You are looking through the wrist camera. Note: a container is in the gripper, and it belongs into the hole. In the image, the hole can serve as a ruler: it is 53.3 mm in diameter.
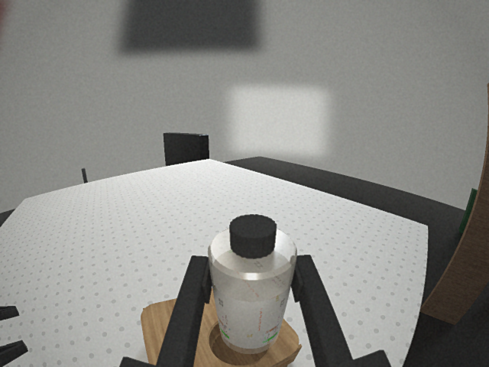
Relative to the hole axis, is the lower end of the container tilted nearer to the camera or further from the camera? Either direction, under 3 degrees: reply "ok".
ok

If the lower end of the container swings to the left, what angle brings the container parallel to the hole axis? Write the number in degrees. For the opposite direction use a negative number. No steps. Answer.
0
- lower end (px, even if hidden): (249, 330)
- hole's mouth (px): (239, 338)
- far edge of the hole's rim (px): (239, 315)
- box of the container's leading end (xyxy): [223, 310, 276, 352]
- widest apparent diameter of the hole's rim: 62 px
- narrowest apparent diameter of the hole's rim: 49 px
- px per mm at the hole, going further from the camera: 0.9
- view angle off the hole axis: 26 degrees
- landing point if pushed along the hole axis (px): (249, 338)
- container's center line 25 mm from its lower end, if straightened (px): (250, 314)
